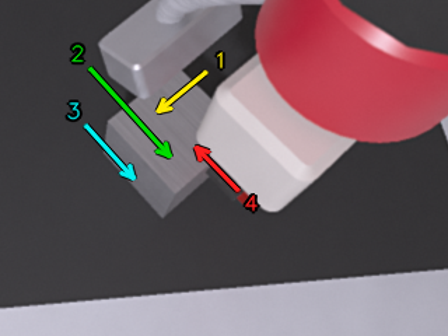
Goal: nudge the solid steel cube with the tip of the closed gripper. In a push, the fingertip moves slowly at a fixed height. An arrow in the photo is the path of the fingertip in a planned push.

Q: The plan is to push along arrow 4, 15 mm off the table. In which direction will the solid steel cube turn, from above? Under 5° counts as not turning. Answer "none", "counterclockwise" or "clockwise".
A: counterclockwise
